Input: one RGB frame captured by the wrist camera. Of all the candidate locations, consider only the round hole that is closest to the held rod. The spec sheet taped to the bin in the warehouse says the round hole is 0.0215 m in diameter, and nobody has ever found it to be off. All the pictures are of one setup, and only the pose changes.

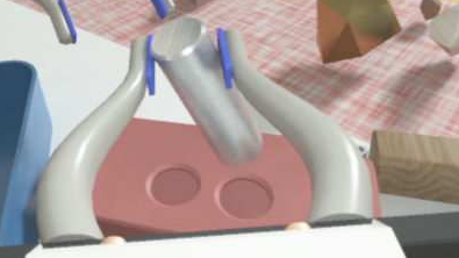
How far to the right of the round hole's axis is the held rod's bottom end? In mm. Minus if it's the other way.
-1.2
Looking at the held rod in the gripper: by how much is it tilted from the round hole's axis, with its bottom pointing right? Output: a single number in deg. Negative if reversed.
17.5
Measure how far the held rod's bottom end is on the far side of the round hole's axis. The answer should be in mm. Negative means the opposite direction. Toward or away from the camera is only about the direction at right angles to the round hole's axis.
3.0

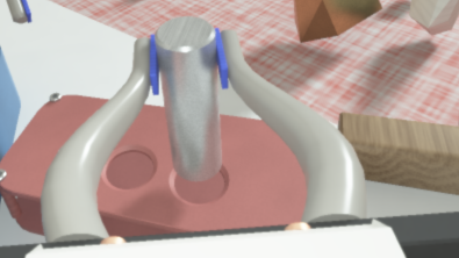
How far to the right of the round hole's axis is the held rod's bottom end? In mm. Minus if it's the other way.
0.0
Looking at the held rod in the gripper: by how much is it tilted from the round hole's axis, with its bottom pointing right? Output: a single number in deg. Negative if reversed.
0.0
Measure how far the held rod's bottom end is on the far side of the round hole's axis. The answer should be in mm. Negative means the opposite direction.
0.0
